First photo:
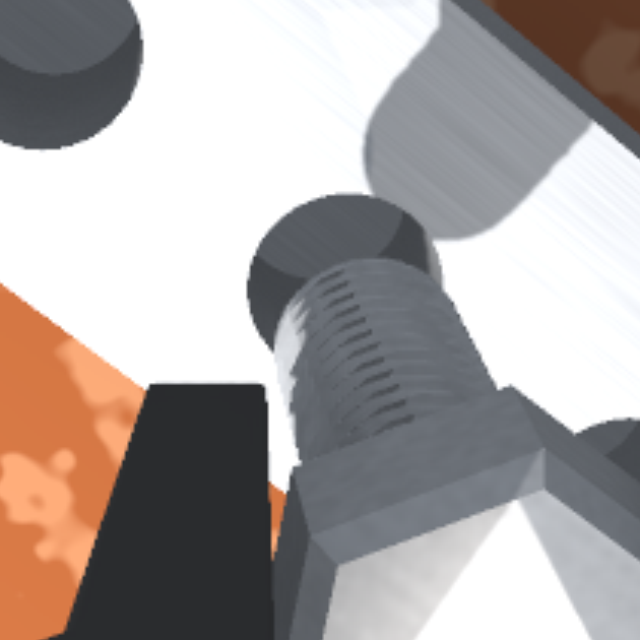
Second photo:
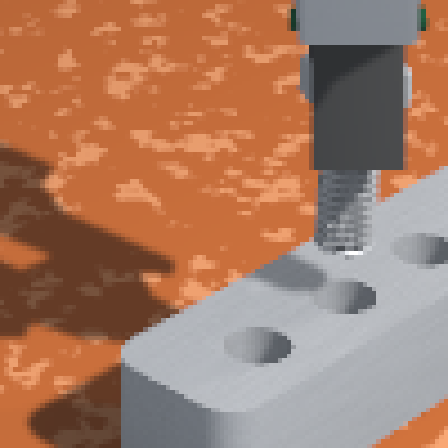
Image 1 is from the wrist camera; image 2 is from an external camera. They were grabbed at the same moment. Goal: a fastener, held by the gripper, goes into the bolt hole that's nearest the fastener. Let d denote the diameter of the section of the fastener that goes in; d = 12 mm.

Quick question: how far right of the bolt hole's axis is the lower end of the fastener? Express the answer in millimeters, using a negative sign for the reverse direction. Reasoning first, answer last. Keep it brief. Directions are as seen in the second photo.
Leading end at (343, 243), bolt hole at (343, 296)
Gap along the axis ≈ 11.3 mm
Pushed straight in, it lands at (342, 295)
Its miss has a component of 1.5 px left
Scale that way ≈ 5.15 px/mm
Offset = 1.5 / 5.15 = 0.3 mm
=> -0.3

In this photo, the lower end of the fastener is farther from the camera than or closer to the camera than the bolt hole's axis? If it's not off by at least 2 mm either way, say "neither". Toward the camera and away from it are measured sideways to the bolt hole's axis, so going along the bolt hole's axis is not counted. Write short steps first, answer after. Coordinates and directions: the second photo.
The second photo: leading end at (343, 243), bolt hole at (343, 296)
The first photo: leading end at (366, 343), bolt hole at (345, 288)
Let g be the gap along the axis, d the offset away from the second photo's camera, and s the offset to the right in the second photo
s ≈ -0.3 mm
In the second photo it looks 9.9 mm out along the axis: 0.87 g + 0.5 d = 9.9
In the first photo it looks 0.4 mm across the axis (right is positive): 0.96 d - 0.29 s = 0.4
Solving: g = 11.2 mm, d = 0.3 mm
=> neither

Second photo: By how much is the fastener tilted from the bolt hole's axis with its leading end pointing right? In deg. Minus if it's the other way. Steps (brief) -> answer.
Leading end at (343, 243)
10 mm back along its center line: (347, 196)
If it were straight, that would be at (344, 197)
The difference has a component of 2.1 px right
At about 5.2 px/mm, that's 2.1 / 5.2 = 0.4 mm
Its rear end leans asin(0.4 / 10) = 2° that way, so its leading end points left
=> -2

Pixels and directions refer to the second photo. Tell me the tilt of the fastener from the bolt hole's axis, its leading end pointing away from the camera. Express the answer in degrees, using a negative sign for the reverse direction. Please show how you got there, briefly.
If it were straight, the fastener would be seen about 61° from end-on
It's seen about 64° from end-on
Its rear end leans 64 - 61 = 3° farther from the camera, so its leading end points closer to the camera
=> -3
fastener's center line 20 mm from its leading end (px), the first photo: (424, 490)
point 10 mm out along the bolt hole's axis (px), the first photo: (359, 340)
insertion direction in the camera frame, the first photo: [-0.05, -0.36, 0.93]
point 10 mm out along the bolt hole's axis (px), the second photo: (344, 250)
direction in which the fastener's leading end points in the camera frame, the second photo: [-0.04, 0.97, 0.24]
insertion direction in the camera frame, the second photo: [0.01, 0.96, 0.28]
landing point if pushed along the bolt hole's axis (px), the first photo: (349, 284)
